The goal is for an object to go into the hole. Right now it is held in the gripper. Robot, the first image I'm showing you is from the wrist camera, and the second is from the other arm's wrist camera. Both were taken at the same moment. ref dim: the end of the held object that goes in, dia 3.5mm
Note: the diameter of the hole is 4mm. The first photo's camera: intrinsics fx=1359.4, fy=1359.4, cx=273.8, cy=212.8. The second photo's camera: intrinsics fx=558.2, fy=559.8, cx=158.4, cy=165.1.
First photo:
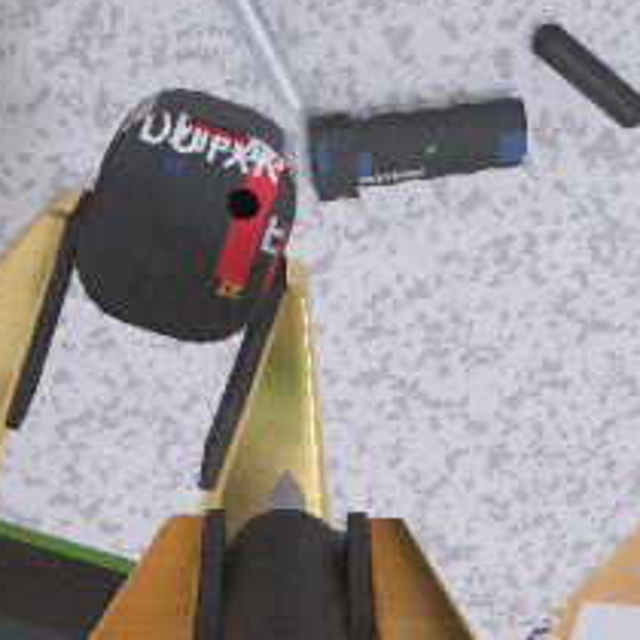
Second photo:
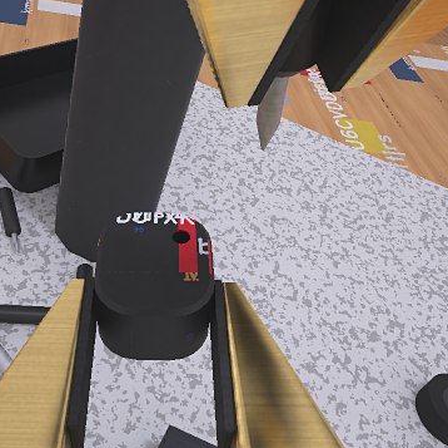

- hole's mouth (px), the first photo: (243, 204)
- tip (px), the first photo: (287, 472)
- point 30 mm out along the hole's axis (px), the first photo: (231, 289)
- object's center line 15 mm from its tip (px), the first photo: (286, 553)
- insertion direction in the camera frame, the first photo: [0.02, -0.28, 0.96]
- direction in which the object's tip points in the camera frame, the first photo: [0.02, -0.28, 0.96]
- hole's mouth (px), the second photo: (181, 236)
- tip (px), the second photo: (262, 149)
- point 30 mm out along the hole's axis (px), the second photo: (188, 120)
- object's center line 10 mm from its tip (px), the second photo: (273, 93)
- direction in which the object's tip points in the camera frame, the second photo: [-0.02, 0.76, 0.65]
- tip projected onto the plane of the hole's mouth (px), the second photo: (237, 293)
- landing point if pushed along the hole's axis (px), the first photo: (288, 338)
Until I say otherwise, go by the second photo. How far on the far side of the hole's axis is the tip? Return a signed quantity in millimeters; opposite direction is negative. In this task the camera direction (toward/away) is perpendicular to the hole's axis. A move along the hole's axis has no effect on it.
-12.5
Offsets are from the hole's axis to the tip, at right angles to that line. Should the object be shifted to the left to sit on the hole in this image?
Yes
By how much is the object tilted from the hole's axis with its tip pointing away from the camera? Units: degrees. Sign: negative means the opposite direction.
0
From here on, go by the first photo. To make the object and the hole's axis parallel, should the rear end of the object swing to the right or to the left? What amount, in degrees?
0°
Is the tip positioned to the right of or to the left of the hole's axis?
right
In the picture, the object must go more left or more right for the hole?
More left
